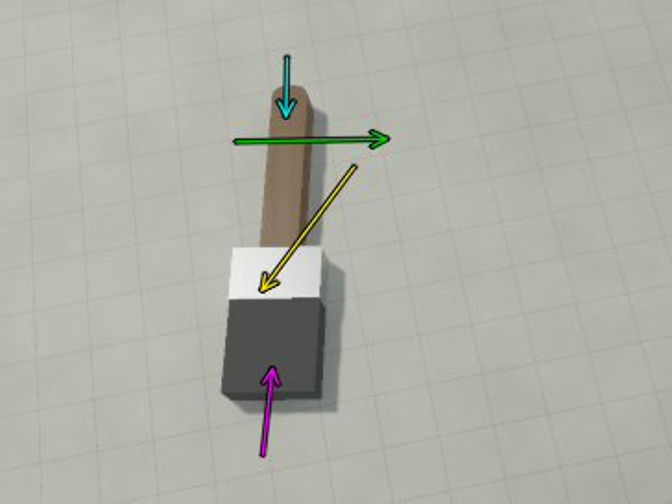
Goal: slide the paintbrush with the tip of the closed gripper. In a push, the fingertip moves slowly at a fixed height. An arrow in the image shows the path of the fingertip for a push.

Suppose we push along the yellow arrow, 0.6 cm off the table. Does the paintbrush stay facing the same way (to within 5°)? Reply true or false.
true
